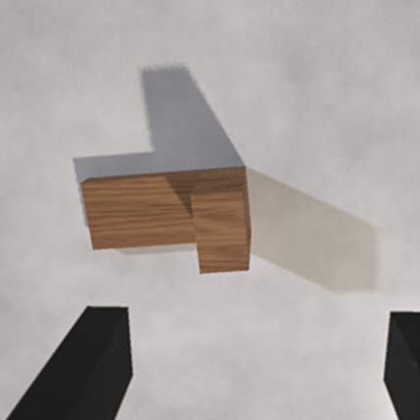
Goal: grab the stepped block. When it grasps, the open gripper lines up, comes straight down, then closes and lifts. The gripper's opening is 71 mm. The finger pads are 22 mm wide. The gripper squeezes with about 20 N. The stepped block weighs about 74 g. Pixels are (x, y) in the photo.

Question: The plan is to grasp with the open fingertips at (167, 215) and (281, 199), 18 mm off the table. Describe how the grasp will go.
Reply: It's held firmly, and lifts cleanly.
